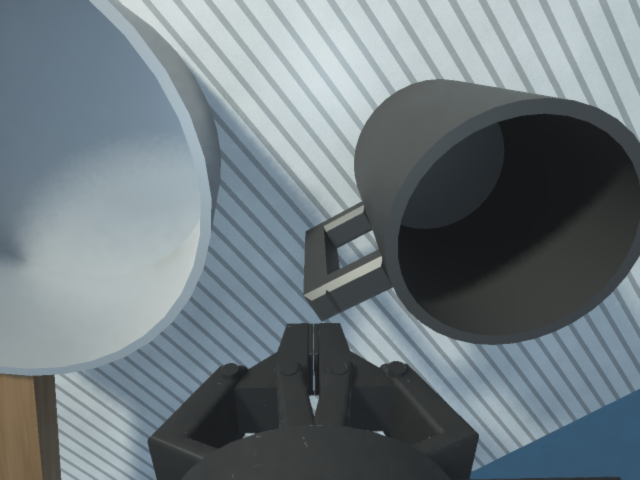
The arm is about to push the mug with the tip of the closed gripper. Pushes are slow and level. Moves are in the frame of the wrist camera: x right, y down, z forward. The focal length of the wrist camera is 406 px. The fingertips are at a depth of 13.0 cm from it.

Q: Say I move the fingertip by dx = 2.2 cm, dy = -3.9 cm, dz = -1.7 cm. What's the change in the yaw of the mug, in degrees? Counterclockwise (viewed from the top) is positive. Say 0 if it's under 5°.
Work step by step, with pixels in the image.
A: The push goes from (313, 343) to (392, 219).
In the image, it goes mostly up.
The center of mass is at (441, 193). Projected to the push's height, it's at (484, 237).
The push's line passes left of the center of mass.
Pushing up, left of the center of mass, turns it clockwise.
Answer: -25

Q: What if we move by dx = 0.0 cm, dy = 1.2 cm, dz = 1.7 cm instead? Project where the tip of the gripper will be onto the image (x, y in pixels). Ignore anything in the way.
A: (314, 364)

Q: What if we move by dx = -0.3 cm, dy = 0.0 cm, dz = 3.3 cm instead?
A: (308, 322)

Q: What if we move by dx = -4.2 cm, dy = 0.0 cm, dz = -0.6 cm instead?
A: (176, 348)
